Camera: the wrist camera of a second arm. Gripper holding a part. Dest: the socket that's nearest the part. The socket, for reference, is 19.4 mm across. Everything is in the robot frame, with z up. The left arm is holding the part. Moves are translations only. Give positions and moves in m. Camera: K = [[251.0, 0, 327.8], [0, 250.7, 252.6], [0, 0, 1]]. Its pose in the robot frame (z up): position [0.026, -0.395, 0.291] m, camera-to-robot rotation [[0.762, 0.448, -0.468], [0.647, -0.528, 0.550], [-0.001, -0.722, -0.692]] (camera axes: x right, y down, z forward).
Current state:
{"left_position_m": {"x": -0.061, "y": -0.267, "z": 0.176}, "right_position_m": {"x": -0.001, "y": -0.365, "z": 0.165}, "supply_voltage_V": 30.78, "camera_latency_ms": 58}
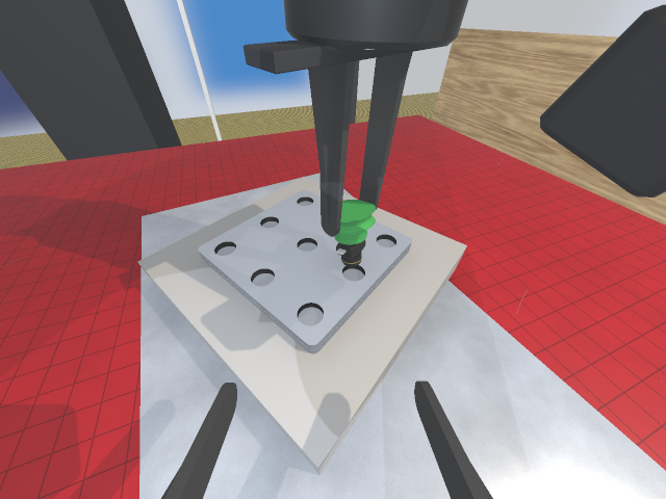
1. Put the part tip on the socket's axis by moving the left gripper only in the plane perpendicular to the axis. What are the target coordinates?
{"x": -0.056, "y": -0.271, "z": 0.176}
